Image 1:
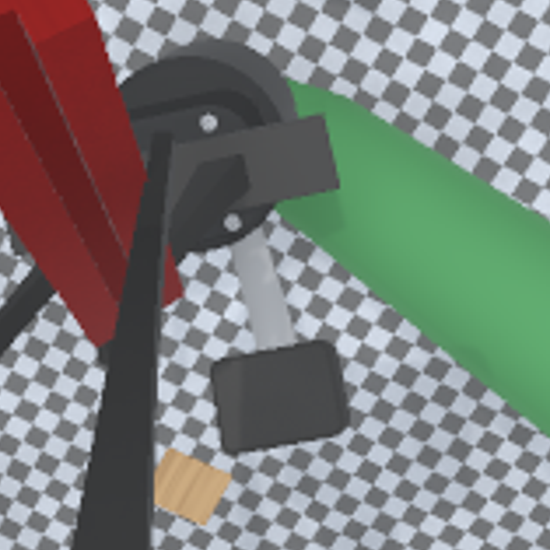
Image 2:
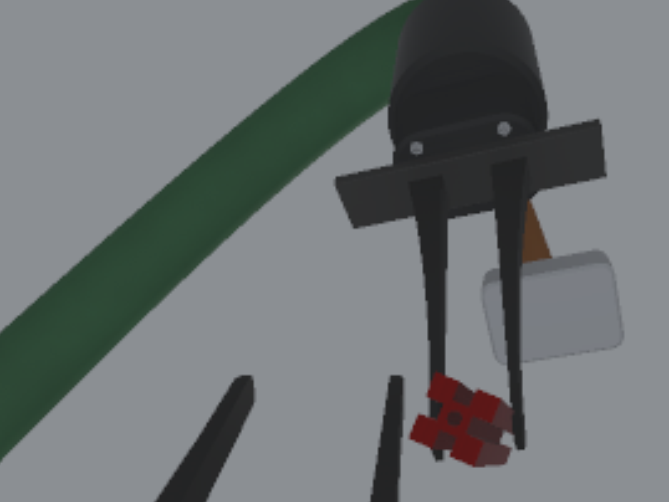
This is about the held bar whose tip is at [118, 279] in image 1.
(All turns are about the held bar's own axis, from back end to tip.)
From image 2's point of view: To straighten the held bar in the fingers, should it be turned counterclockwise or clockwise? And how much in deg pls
Counterclockwise, 30°
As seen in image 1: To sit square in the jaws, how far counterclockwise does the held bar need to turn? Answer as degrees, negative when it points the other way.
-30
